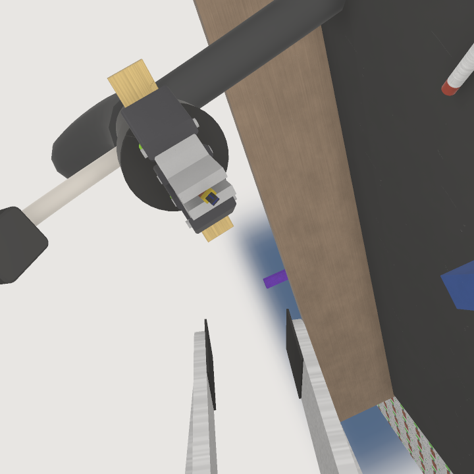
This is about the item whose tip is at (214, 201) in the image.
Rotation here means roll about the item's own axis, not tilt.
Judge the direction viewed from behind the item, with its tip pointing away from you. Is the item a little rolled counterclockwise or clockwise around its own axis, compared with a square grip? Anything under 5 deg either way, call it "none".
Clockwise

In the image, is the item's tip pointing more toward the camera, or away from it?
Toward

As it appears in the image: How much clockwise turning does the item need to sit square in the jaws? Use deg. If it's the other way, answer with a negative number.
17

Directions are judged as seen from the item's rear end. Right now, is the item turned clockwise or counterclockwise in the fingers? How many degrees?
17 deg clockwise

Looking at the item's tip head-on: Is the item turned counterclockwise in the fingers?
Yes
